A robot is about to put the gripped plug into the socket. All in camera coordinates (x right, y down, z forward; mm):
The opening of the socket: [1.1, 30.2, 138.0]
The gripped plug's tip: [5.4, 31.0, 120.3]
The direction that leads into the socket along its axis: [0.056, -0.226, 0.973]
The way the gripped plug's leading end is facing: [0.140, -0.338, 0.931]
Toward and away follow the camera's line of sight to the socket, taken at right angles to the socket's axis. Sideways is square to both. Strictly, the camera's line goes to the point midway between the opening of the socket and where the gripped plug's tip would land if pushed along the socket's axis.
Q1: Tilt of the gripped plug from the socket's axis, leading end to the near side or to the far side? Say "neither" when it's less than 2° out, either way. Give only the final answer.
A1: near side
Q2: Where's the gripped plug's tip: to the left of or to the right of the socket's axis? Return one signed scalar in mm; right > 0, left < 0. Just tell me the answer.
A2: +5.1
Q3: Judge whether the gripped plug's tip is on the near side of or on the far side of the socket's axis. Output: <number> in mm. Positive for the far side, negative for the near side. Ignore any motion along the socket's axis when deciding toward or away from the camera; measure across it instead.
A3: -3.5
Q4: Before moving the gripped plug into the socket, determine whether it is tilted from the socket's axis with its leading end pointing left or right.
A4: right
